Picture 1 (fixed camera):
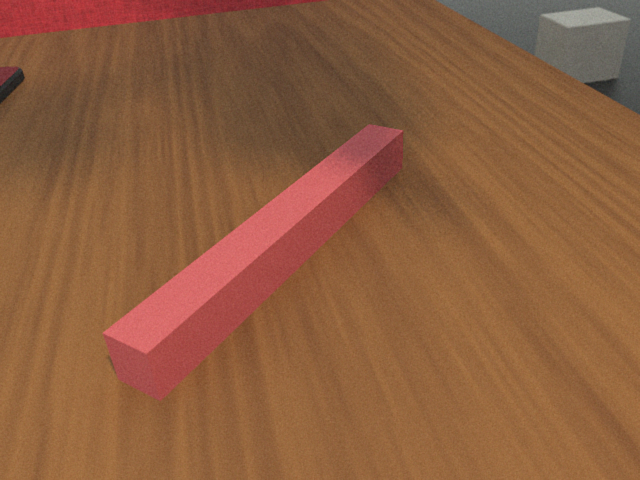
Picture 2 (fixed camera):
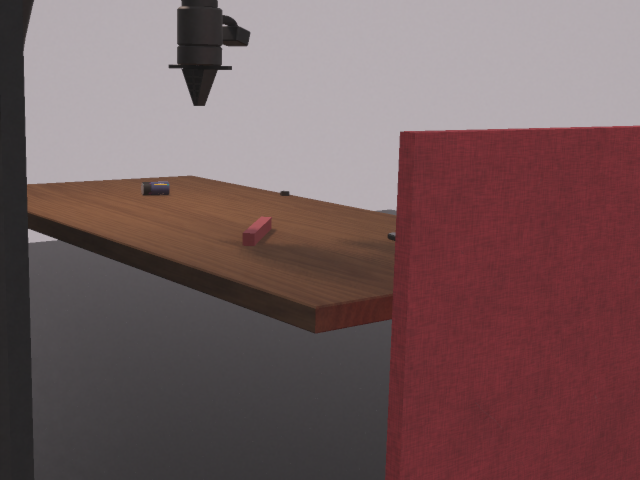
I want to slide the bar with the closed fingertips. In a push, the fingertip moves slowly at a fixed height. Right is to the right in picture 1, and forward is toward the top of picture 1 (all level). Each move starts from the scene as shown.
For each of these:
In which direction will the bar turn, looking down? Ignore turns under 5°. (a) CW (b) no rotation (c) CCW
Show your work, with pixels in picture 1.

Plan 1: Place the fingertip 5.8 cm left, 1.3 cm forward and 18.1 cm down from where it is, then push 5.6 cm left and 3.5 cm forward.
Center of mass: [289, 230]
Path: [301, 378] to [130, 304]
Looking along the push, its line passes 5.7 cm left of the center of mass.
Pushing on the left turns it clockwise.
Answer: a

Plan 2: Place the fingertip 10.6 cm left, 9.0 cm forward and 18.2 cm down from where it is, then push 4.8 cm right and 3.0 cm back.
Center of mass: [289, 230]
Path: [180, 231] to [306, 273]
Looking along the push, its line passes 1.6 cm right of the center of mass.
Pushing on the right turns it counterclockwise.
Answer: c

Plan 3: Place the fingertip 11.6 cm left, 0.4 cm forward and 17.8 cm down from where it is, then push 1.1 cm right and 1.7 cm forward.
Center of mass: [289, 230]
Path: [75, 402] to [133, 355]
The line of the push goes through the center of mass.
That leaves almost no lever to turn it.
Answer: b

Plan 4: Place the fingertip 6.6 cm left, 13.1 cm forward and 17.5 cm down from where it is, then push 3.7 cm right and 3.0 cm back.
Center of mass: [289, 230]
Path: [287, 161] to [379, 191]
Looking along the push, its line passes 3.5 cm left of the center of mass.
Pushing on the left turns it clockwise.
Answer: a

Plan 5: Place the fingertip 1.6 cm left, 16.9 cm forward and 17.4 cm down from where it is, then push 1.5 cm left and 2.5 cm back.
Center of mass: [289, 230]
Path: [396, 117] to [368, 142]
Looking along the push, its line passes 0.3 cm right of the center of mass.
That leaves almost no lever to turn it.
Answer: b

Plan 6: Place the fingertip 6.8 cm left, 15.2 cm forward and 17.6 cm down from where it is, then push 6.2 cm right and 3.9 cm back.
Center of mass: [289, 230]
Path: [286, 143] to [437, 176]
Looking along the push, its line passes 5.6 cm left of the center of mass.
Pushing on the left turns it clockwise.
Answer: a
